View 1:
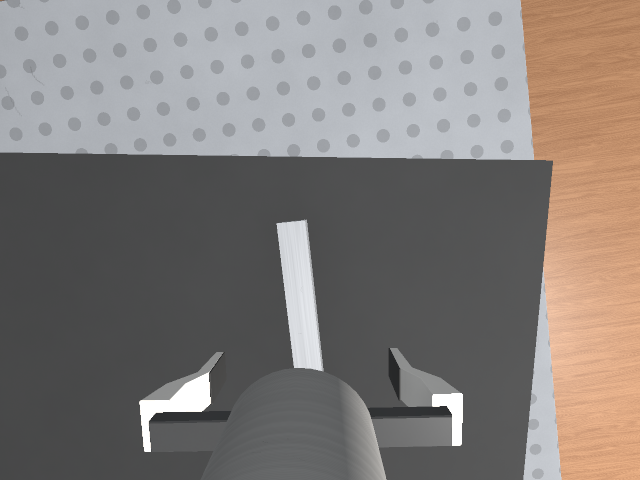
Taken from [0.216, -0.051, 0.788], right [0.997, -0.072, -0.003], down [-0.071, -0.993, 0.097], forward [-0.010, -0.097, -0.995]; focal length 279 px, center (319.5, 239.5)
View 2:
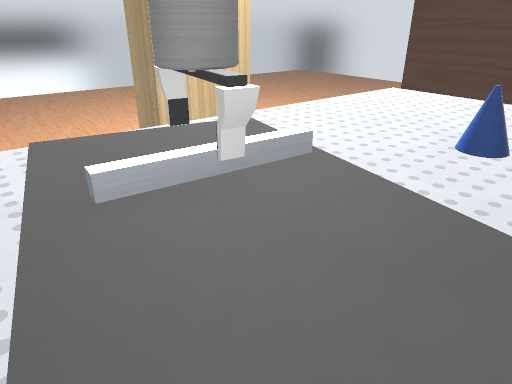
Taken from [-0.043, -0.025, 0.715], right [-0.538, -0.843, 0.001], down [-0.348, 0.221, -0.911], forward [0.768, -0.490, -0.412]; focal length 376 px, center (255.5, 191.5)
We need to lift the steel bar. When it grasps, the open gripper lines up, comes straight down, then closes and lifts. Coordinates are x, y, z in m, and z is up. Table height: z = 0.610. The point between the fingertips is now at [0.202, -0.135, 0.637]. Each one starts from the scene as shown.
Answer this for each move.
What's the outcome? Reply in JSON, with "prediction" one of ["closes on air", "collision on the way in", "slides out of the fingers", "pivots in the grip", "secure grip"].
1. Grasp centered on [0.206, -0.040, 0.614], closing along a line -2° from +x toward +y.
{"prediction": "closes on air"}
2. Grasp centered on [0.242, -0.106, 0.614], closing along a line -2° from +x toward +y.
{"prediction": "collision on the way in"}
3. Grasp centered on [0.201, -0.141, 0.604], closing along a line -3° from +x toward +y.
{"prediction": "collision on the way in"}
